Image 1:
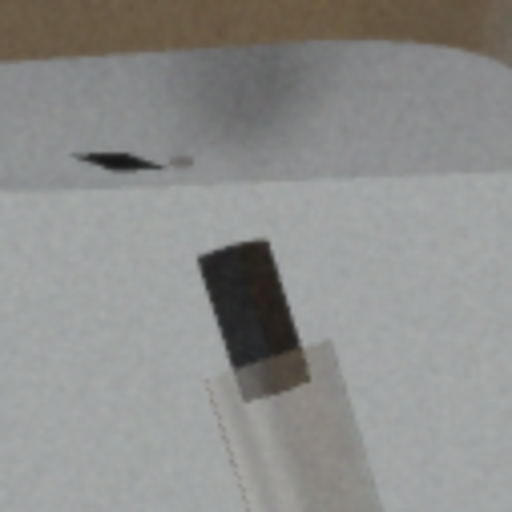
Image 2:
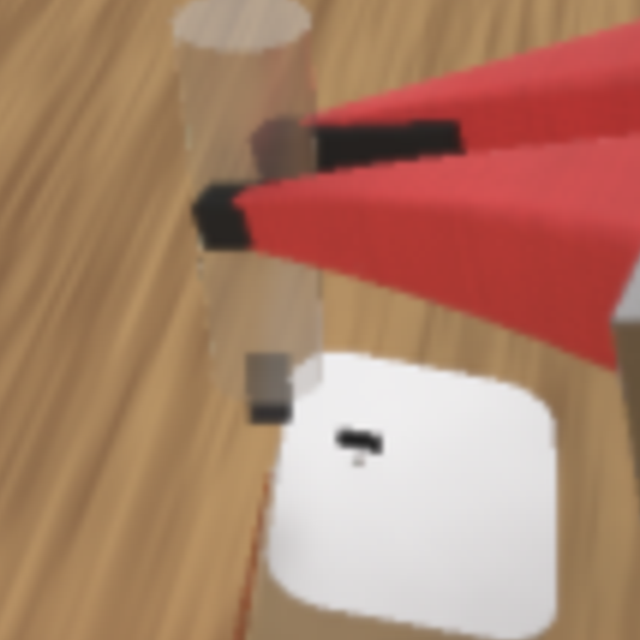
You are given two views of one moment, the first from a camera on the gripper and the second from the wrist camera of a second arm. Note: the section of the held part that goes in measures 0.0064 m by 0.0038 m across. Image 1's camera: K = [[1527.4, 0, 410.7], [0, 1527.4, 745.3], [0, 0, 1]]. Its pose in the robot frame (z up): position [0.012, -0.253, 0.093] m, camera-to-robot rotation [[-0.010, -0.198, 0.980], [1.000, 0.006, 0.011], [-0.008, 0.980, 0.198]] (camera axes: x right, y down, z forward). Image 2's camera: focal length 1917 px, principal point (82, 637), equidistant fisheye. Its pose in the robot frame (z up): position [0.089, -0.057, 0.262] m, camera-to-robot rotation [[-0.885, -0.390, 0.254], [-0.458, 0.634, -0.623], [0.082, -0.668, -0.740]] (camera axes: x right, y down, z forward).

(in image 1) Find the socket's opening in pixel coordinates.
(119, 162)
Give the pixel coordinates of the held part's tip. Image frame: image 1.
(232, 247)
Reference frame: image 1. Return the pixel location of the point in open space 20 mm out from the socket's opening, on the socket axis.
(126, 426)
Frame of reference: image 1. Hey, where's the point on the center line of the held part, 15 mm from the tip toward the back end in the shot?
(286, 418)
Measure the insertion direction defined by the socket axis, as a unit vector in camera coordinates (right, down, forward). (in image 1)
[0.01, -0.98, -0.20]
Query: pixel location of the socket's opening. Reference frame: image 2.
(359, 440)
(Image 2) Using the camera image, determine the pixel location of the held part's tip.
(270, 413)
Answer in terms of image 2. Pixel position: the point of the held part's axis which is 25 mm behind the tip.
(263, 309)
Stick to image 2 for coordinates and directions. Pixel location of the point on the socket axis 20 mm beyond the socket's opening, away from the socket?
(384, 338)
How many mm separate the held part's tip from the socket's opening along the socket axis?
4.8 mm
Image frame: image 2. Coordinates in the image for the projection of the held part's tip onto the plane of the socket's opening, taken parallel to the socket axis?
(266, 437)
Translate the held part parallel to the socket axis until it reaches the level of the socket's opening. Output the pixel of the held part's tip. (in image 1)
(231, 189)
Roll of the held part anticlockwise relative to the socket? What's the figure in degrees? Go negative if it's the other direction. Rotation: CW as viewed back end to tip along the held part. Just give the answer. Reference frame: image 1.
5
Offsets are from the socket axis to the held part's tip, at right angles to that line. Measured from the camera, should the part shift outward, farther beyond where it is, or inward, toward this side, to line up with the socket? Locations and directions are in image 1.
Inward
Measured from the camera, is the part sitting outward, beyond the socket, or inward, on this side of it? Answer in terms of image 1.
Outward
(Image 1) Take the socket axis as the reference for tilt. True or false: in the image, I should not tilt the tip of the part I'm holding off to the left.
True
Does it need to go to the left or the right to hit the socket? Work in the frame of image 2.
right
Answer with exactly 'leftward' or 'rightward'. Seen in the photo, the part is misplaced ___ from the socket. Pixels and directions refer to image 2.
leftward
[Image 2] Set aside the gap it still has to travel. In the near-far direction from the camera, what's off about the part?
It's too near the camera.
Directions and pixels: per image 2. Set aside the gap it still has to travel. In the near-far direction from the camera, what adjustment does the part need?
Move it farther from the camera.
